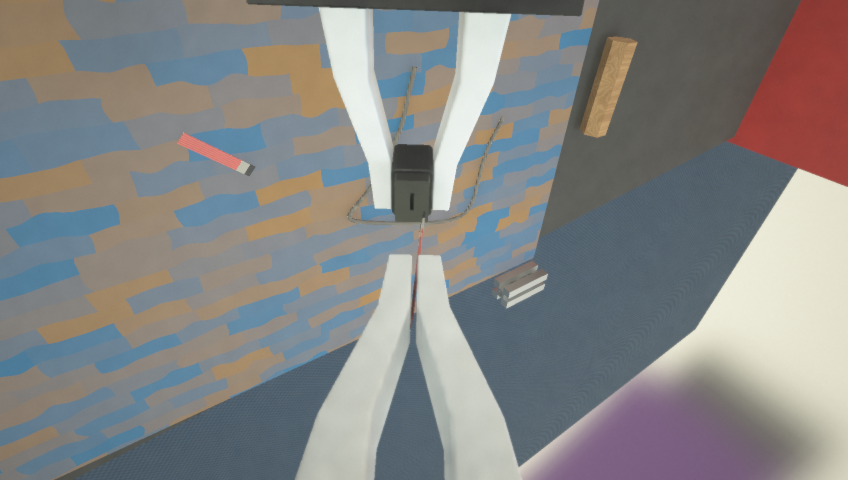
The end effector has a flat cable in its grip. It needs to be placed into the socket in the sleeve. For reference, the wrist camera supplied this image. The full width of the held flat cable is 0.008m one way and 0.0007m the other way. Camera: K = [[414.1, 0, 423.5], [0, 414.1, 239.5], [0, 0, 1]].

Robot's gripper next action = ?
Tilt the flat cable's tail end 4 degrees to the right, pivoting on its tip. Roll it 8 degrees anticlockwise, as seen from its tail end. Move the flat cable 4.5 mm to the left and 0.9 mm toward the viewer. Then guide it straight in.

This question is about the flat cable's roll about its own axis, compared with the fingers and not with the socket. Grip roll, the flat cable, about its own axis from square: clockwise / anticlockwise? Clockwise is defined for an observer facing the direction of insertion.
Clockwise

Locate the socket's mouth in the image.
(411, 202)

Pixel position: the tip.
(422, 218)

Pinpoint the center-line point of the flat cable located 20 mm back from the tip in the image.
(418, 256)

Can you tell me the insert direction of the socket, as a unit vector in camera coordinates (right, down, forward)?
[0.00, -0.70, 0.72]

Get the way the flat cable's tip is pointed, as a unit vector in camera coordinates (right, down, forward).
[0.07, -0.69, 0.72]

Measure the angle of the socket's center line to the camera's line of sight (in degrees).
39 degrees

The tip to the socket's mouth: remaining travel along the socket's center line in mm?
8.8 mm

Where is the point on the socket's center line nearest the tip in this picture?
(411, 216)

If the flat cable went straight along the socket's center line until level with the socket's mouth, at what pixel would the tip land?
(422, 204)
